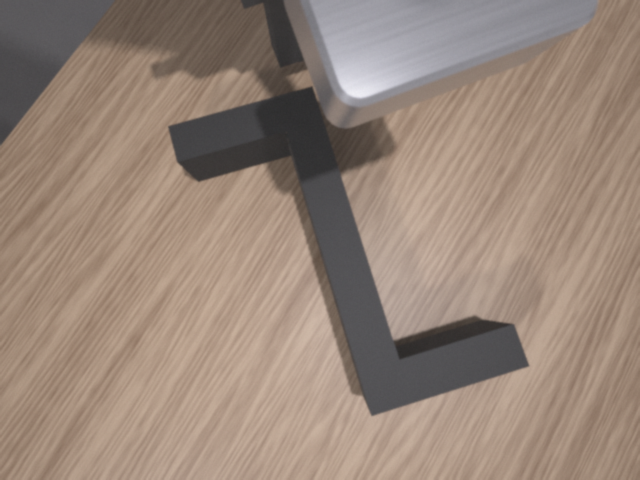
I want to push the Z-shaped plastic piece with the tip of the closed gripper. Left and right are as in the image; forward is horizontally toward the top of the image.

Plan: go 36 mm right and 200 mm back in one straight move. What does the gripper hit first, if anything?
The Z-shaped plastic piece
